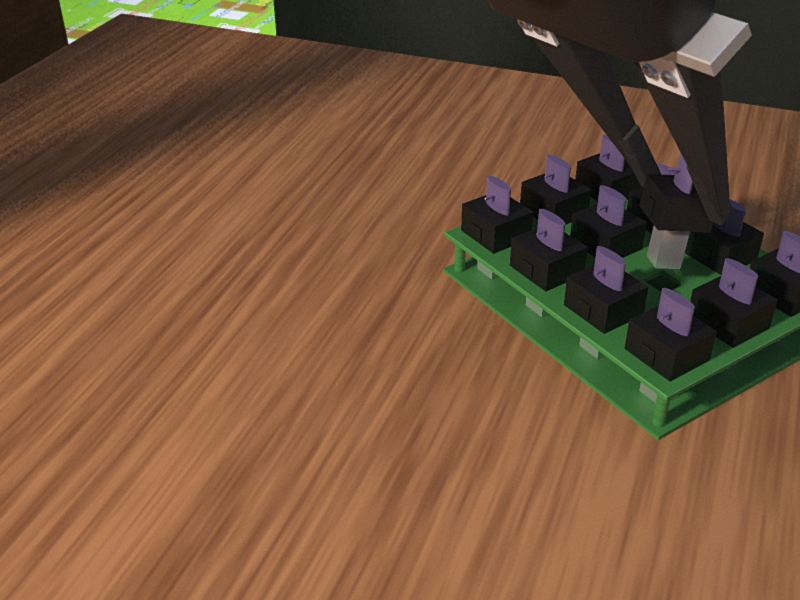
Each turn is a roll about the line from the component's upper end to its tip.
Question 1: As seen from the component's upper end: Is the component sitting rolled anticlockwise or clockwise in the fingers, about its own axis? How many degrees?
clockwise, 29°
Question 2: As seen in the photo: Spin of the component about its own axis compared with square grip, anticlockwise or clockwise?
clockwise
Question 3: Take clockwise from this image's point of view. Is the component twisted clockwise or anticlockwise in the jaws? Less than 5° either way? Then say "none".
clockwise
